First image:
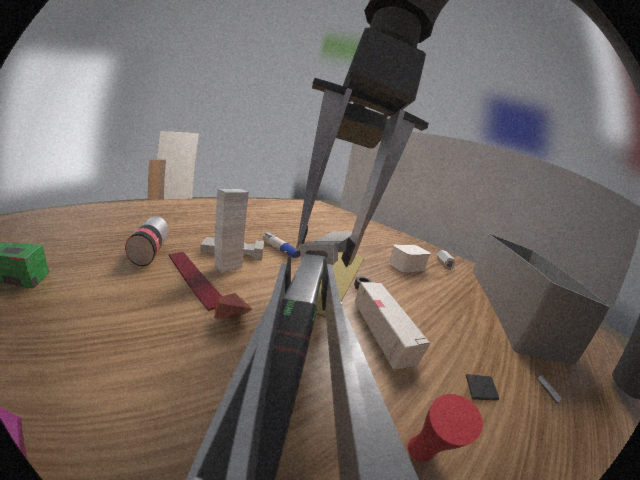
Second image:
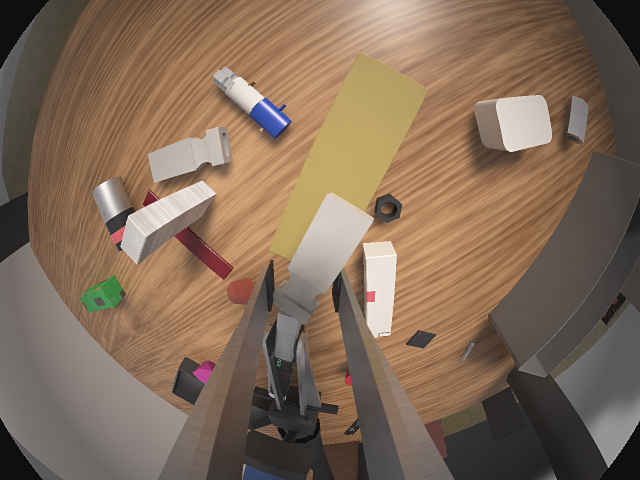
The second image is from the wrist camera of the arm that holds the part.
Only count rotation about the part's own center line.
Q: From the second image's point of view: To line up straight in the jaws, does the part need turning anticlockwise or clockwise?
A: Anticlockwise
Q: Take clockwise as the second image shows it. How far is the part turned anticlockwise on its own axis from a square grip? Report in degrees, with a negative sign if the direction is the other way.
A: -23.7
